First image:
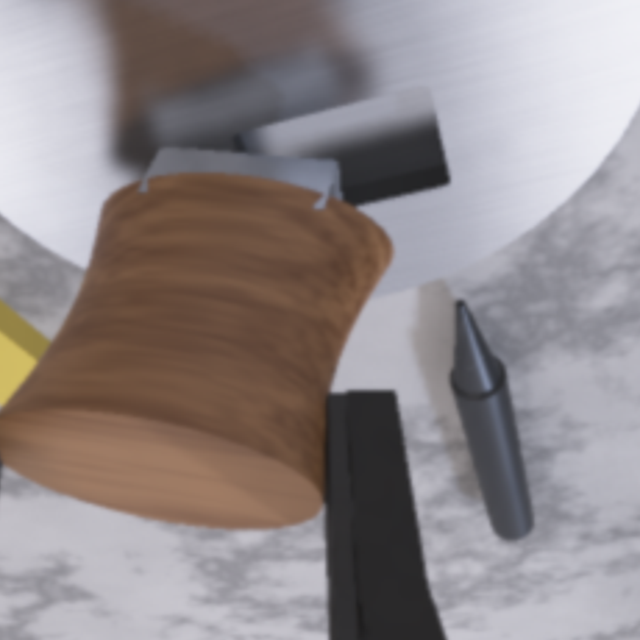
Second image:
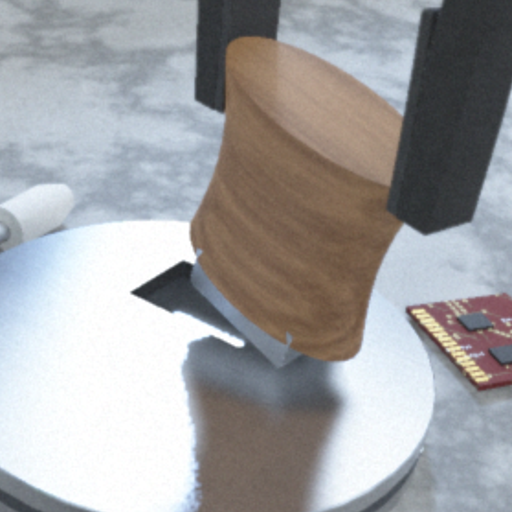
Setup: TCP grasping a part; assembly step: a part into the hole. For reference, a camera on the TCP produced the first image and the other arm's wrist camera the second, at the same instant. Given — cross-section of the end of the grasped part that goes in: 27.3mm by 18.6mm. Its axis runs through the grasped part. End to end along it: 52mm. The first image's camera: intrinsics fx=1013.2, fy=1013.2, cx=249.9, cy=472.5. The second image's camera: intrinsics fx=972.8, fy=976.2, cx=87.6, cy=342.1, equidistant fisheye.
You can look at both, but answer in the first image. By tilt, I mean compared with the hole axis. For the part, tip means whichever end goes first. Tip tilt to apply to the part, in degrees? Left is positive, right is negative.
+15°
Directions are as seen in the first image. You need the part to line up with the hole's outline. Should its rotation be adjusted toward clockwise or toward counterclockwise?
It should be adjusted toward counterclockwise.
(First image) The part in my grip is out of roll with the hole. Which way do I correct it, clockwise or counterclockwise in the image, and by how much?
Counterclockwise, by 11°.
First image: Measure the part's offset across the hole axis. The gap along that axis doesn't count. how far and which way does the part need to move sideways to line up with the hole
13.6 mm right
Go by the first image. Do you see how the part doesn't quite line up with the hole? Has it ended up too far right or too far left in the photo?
It's ended up too far left.
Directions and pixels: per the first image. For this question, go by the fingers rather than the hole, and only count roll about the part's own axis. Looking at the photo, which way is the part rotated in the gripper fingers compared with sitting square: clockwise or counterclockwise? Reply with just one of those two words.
counterclockwise
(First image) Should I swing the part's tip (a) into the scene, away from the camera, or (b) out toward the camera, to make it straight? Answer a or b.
b
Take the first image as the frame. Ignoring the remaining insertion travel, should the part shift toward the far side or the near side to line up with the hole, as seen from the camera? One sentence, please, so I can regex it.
It should shift toward the near side.
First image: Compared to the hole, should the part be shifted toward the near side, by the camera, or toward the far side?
Toward the near side, 2.9 mm.
